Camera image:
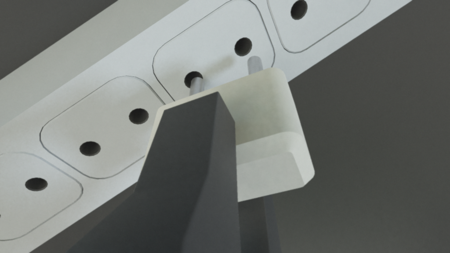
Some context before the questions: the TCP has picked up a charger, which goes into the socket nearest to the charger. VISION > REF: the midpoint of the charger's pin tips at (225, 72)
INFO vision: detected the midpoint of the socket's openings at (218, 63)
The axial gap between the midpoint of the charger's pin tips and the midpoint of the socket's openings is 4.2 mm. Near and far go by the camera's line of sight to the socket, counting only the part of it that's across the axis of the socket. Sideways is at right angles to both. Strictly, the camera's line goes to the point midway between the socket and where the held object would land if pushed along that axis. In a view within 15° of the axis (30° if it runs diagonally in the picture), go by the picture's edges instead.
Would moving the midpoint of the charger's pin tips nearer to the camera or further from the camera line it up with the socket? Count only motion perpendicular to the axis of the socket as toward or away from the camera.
Nearer

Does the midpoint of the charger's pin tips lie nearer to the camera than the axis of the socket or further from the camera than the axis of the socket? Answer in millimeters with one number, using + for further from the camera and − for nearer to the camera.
1

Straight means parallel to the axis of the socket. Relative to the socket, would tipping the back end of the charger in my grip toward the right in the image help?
Yes
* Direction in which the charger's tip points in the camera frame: [0.00, -0.68, 0.73]
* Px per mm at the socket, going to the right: 3.2
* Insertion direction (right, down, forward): [-0.35, -0.57, 0.75]
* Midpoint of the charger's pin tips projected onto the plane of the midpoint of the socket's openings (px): (220, 66)
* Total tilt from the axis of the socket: 21.4 degrees
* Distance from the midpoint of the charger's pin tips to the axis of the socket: 1 mm
